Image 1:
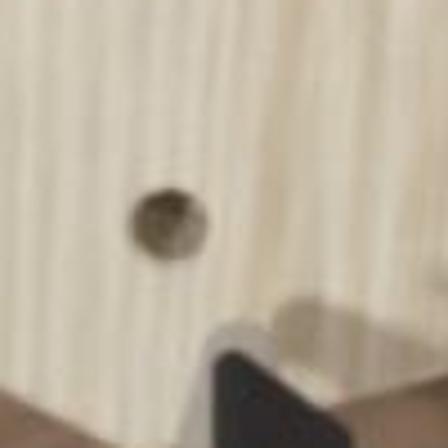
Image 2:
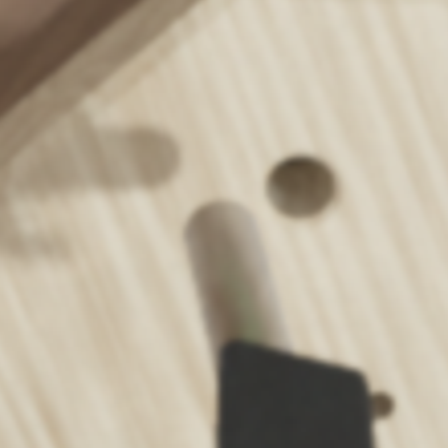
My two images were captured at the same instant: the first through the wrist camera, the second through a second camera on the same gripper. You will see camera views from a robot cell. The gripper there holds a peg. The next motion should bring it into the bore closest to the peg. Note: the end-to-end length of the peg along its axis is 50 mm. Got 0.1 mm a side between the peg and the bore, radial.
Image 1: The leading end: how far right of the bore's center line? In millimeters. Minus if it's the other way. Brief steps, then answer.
Leading end at [241, 358], bore at [170, 228]
Gap along the axis ≈ 14.9 mm
Pushed straight in, it lands at [243, 293]
Its miss has a component of 77.8 px right
Scale that way ≈ 10.61 px/mm
Offset = 77.8 / 10.61 = 7.3 mm
Answer: 7.3

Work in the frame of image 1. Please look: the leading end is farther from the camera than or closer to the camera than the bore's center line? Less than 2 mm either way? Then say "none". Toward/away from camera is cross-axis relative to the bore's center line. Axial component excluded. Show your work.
Image 1: leading end at [241, 358], bore at [170, 228]
Image 2: leading end at [220, 231], bore at [300, 190]
Let g be the gap along the axis, d the offset away from image 1's camera, and s the offset to the right in image 1
s ≈ 7.3 mm
In image 1 it looks 10.3 mm out along the axis: 0.35 g + 0.94 d - 0.05 s = 10.3
In image 2 it looks 2.5 mm out along the axis: 0.44 g - 0.88 d + 0.14 s = 2.5
Solving: g = 14.9 mm, d = 5.8 mm
Answer: Farther
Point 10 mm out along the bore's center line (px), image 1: [165, 267]
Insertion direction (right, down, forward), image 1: [0.06, -0.18, 0.98]
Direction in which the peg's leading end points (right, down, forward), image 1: [0.12, -0.07, 0.99]
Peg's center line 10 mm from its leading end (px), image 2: [235, 290]
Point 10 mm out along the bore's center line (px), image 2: [308, 235]
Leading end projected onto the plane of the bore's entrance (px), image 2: [214, 165]
